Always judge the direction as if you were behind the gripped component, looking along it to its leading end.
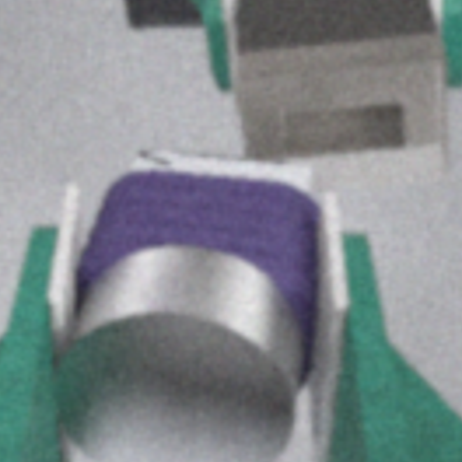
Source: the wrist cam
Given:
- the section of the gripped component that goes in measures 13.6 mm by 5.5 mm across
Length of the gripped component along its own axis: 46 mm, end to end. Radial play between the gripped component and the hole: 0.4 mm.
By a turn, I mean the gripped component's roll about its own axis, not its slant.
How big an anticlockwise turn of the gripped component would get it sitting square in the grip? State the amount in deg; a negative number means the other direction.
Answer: 1
